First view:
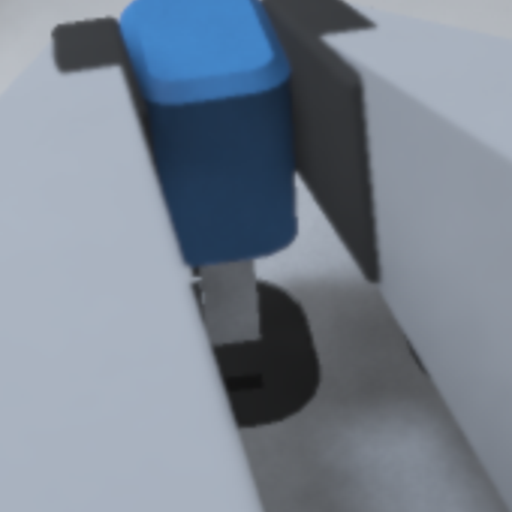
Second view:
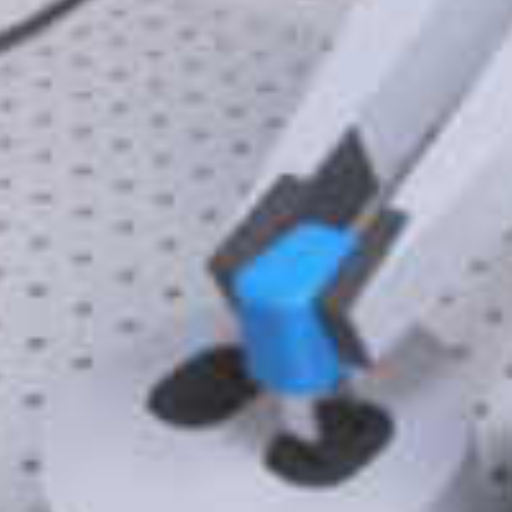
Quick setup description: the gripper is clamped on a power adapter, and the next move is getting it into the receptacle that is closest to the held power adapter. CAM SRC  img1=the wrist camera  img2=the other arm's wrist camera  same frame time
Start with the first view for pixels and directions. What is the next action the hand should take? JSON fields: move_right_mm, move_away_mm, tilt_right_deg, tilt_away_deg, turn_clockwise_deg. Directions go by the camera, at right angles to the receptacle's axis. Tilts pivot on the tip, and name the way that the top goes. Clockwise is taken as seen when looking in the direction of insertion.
{"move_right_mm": 0.0, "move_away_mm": -0.3, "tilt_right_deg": 0, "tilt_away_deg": 0, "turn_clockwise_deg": 3}
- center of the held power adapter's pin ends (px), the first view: [223, 305]
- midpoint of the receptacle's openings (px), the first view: [227, 347]
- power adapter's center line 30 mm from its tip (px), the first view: [205, 103]
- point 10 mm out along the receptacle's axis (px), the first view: [222, 287]
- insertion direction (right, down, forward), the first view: [0.14, 0.86, 0.49]
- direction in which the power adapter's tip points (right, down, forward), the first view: [0.14, 0.86, 0.49]
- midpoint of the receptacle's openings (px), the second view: [330, 441]
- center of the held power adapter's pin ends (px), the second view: [324, 417]
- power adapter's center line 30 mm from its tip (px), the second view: [305, 300]
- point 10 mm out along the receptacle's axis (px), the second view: [324, 404]
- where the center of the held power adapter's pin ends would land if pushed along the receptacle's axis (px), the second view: [329, 442]
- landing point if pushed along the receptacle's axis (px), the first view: [227, 345]
